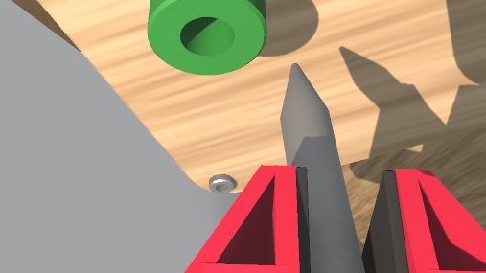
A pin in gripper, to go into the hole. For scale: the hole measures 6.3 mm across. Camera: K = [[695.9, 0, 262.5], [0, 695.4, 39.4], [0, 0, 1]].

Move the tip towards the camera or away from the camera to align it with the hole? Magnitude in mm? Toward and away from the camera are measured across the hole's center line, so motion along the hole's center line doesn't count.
5.3 mm towards

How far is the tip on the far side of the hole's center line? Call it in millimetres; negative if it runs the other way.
5.3

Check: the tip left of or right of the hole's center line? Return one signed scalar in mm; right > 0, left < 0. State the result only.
10.1

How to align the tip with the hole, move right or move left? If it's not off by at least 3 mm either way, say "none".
Left

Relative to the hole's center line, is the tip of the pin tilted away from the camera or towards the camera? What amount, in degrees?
3.0° away

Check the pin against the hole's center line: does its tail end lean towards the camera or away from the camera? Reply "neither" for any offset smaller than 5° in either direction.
neither

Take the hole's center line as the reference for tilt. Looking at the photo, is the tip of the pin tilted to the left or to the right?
To the left.

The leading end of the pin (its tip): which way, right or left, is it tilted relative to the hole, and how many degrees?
Left, 2.9°
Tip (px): (295, 65)
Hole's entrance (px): (207, 37)
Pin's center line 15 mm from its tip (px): (313, 164)
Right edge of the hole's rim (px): (234, 35)
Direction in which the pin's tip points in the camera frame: [-0.09, -0.66, 0.75]
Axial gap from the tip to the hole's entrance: 0.2 mm
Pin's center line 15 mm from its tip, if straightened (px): (306, 169)
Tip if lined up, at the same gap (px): (207, 38)
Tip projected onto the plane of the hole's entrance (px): (294, 64)
